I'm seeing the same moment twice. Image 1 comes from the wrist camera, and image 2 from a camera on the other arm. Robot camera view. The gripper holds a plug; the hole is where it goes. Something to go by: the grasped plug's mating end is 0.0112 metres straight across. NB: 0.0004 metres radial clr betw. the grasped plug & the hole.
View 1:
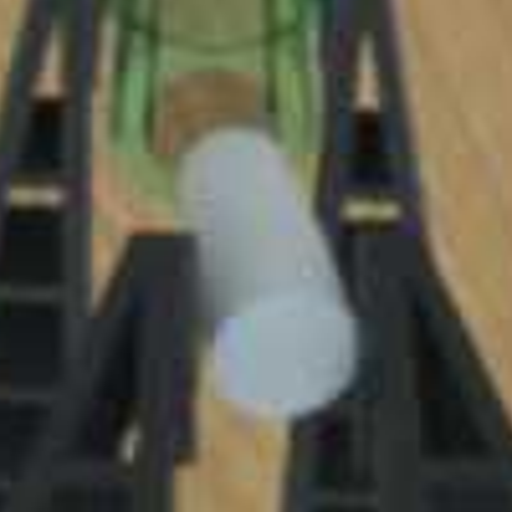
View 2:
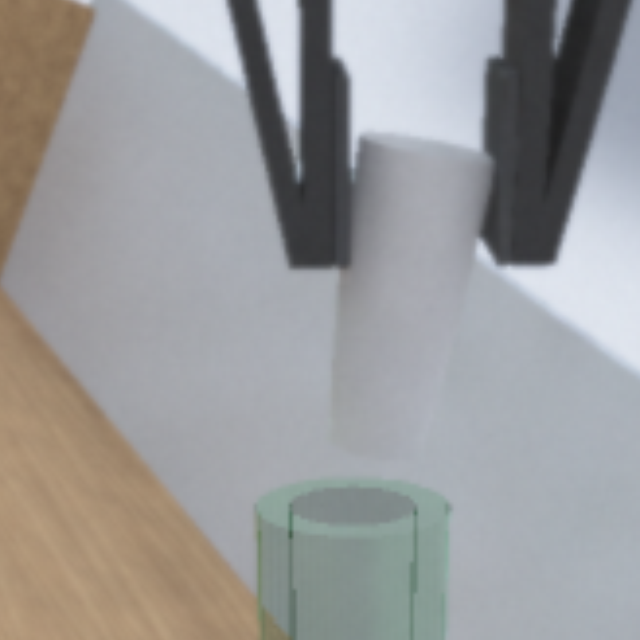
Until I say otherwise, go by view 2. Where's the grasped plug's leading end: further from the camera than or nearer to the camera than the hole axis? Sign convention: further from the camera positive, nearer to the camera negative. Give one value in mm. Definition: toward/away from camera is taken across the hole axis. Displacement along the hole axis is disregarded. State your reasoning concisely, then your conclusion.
View 2: tip at (373, 445), hole at (352, 505)
View 1: tip at (231, 171), hole at (210, 128)
Let g be the gap along the axis, d the offset away from view 2's camera, and s the offset to the right in view 2
s ≈ 1.9 mm
In view 2 it looks 5.4 mm out along the axis: 0.95 g + 0.3 d = 5.4
In view 1 it looks 3.7 mm out along the axis: 0.52 g - 0.85 d + 0.03 s = 3.7
Solving: g = 5.9 mm, d = -0.7 mm
Final answer: -0.7

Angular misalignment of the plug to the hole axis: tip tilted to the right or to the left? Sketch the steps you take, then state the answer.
Tip at (373, 445)
20 mm back along its center line: (414, 220)
If it were straight, that would be at (376, 216)
The difference has a component of 38.3 px to the right
At about 11.58 px/mm, that's 38.3 / 11.58 = 3.3 mm
Its back end leans asin(3.3 / 20) = 9° that way, so its tip points to the left
Final answer: Left
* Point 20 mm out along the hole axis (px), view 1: (207, 257)
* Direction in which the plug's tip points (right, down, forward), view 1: [-0.16, -0.60, 0.79]
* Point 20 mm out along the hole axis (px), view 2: (353, 285)
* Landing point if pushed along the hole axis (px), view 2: (373, 507)
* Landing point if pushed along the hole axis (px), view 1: (231, 135)
